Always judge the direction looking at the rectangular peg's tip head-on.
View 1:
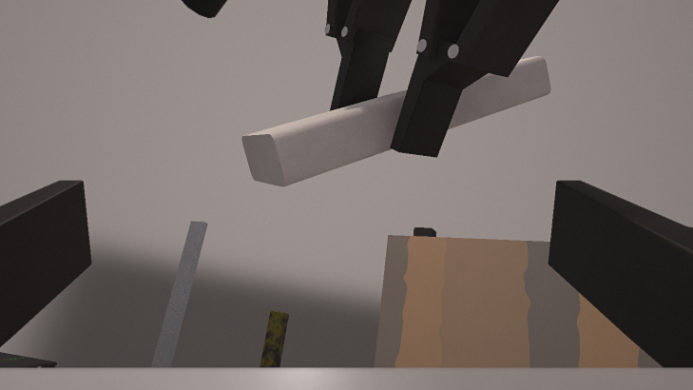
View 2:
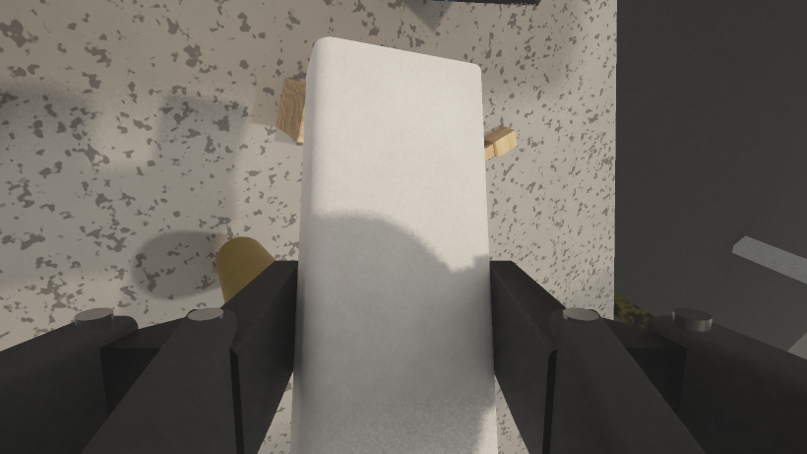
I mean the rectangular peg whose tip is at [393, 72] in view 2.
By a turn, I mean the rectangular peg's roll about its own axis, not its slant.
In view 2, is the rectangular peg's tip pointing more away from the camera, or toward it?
away

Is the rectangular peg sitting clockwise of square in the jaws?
no

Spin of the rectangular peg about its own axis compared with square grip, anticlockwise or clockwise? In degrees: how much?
18.3 degrees anticlockwise
